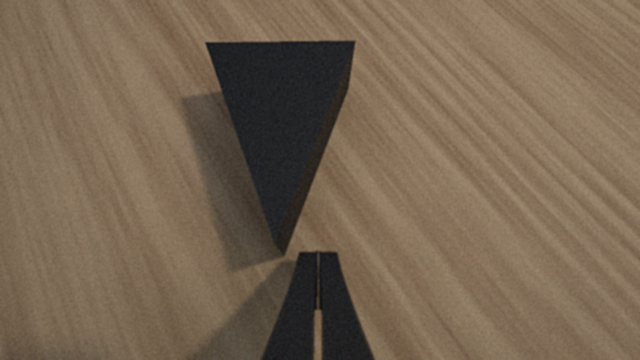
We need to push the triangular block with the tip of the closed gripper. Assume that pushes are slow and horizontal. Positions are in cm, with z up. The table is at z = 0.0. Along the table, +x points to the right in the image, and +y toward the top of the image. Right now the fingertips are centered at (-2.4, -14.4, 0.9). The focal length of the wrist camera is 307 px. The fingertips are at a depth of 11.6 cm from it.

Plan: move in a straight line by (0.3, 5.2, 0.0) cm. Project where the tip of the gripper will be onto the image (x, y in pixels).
(325, 134)

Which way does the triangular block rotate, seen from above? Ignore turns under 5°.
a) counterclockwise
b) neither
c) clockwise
b

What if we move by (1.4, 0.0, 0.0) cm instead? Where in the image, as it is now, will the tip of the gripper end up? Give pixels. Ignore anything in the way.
(354, 256)

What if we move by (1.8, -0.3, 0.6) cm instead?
(370, 264)

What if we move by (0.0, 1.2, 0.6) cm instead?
(318, 222)

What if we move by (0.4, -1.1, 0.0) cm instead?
(328, 287)
